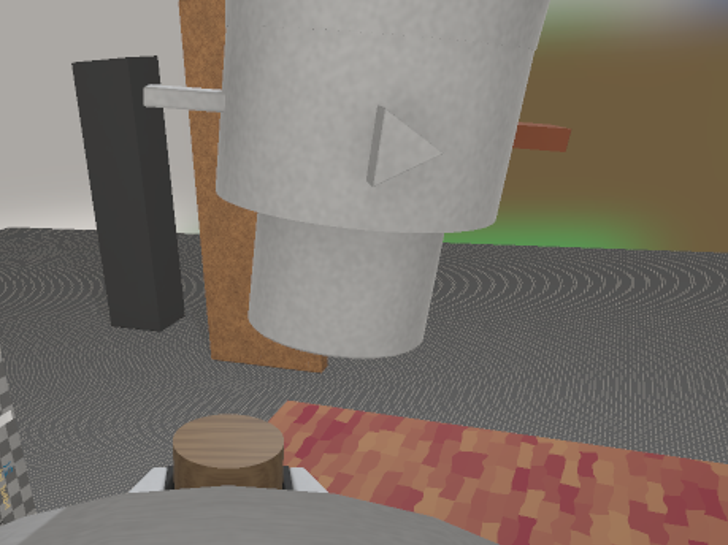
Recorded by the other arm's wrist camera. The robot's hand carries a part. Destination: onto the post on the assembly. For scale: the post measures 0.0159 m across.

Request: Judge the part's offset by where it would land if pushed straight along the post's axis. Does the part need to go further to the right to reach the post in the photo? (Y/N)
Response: N
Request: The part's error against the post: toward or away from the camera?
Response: Toward
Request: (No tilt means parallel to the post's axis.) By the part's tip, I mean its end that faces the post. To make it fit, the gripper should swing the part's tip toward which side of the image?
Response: Right
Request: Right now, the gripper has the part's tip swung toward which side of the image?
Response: Left
